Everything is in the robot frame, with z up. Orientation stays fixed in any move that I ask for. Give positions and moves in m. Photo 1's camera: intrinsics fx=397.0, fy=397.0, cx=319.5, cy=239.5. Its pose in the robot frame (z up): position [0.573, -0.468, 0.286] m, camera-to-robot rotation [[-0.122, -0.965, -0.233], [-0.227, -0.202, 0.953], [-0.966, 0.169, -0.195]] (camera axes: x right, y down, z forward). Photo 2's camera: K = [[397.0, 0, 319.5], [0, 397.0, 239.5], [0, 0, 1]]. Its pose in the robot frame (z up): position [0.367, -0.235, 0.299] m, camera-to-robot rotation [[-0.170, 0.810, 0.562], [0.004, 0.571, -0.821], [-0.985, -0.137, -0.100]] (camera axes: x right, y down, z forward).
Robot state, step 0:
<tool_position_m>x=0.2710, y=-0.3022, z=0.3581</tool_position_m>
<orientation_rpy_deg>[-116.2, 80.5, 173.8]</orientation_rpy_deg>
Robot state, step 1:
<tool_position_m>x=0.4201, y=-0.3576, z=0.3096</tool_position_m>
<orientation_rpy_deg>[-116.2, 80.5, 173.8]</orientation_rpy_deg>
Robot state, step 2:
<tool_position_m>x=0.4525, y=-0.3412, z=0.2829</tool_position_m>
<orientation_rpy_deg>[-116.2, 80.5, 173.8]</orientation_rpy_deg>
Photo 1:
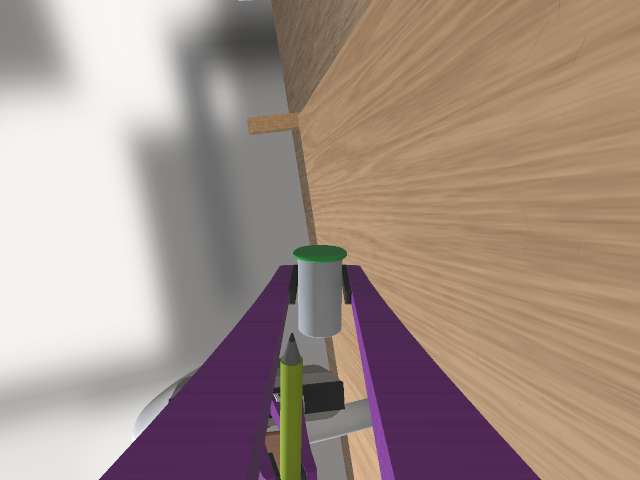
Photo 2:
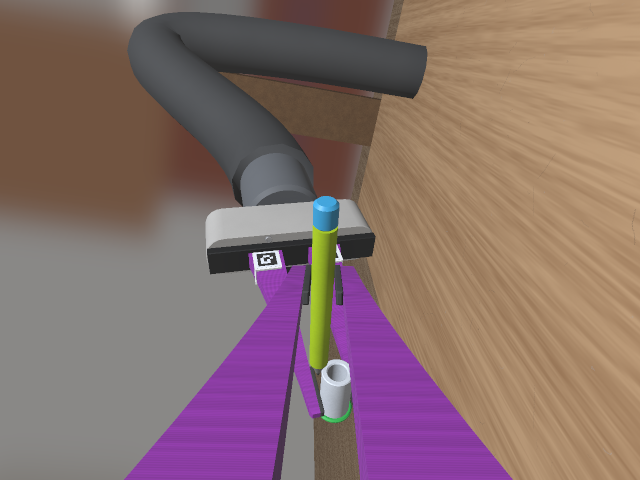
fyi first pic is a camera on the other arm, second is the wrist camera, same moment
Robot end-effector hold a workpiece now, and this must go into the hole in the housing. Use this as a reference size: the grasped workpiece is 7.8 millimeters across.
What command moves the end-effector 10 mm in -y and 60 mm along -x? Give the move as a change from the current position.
x=-0.0600, y=-0.0100, z=0.0000
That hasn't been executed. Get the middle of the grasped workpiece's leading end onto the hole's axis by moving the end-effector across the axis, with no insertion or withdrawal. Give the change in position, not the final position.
x=-0.0011, y=-0.0034, z=-0.0089
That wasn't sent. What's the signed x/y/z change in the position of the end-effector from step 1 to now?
x=0.0324, y=0.0164, z=-0.0267
